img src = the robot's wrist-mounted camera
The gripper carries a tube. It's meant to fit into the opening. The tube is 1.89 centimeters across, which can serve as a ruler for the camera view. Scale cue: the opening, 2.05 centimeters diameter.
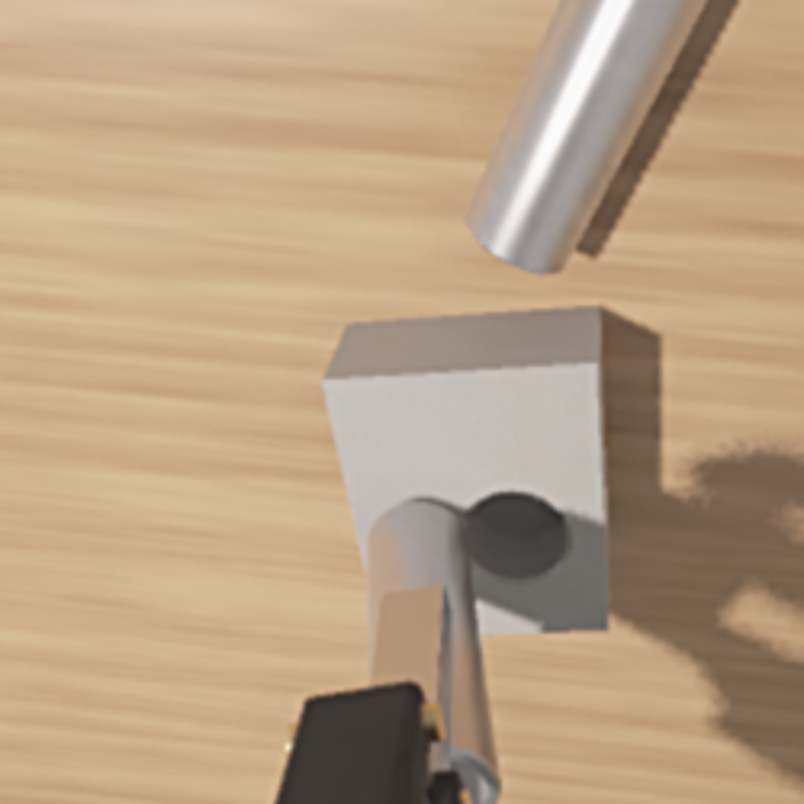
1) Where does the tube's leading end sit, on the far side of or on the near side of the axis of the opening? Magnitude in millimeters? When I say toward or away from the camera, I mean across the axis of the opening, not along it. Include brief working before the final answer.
Tip at (417, 544), opening at (514, 538)
Gap along the axis ≈ 3.4 mm
Pushed straight in, it lands at (419, 533)
Its miss has a component of 11.8 px to the far side
Scale that way ≈ 4.25 px/mm
Offset = 11.8 / 4.25 = 2.8 mm
So: Far side, 2.8 mm
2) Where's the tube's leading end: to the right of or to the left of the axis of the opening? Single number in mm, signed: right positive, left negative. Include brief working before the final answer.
Tip at (417, 544), opening at (514, 538)
Gap along the axis ≈ 3.4 mm
Pushed straight in, it lands at (419, 533)
Its miss has a component of 94.6 px left
Scale that way ≈ 5.27 px/mm
Offset = 94.6 / 5.27 = 18.0 mm
So: -18.0
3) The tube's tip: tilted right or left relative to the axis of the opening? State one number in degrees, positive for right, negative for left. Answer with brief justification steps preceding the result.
Tip at (417, 544)
10 mm back along its center line: (419, 575)
If it were straight, that would be at (409, 576)
The difference has a component of 10.0 px right
At about 5.54 px/mm, that's 10.0 / 5.54 = 1.8 mm
Its rear end leans asin(1.8 / 10) = 10° that way, so its tip points left
So: -10
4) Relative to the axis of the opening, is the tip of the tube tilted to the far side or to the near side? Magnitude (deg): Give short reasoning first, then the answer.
Tip at (417, 544)
10 mm back along its center line: (419, 575)
If it were straight, that would be at (409, 576)
The difference has a component of 2.3 px to the near side
At about 4.3 px/mm, that's 2.3 / 4.3 = 0.5 mm
Its rear end leans asin(0.5 / 10) = 3° that way, so its tip points to the far side
So: Far side, 3 deg
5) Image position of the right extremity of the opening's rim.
(567, 548)
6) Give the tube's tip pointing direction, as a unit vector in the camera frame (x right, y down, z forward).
[-0.08, -0.63, 0.77]
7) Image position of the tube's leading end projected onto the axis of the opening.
(513, 549)
